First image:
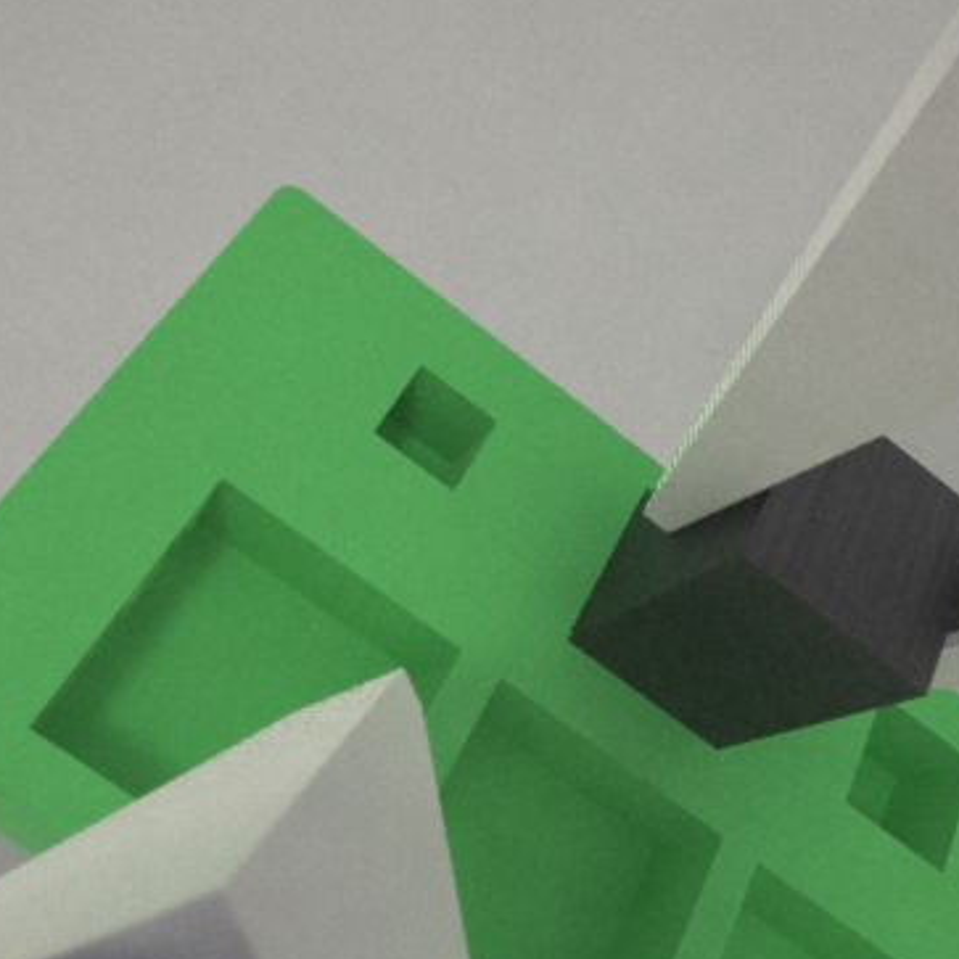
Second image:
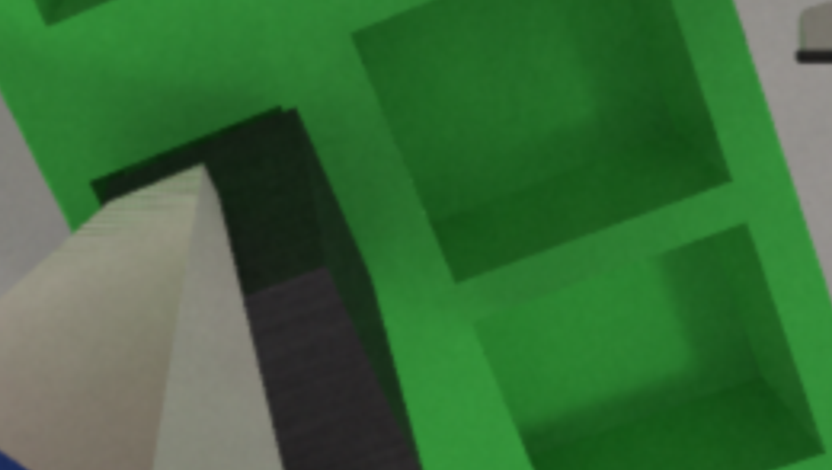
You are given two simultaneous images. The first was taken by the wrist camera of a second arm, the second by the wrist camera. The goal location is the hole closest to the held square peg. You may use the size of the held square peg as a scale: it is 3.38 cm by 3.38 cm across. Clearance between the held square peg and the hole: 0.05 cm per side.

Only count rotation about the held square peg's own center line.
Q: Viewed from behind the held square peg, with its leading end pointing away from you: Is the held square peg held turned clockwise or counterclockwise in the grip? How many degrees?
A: 0°
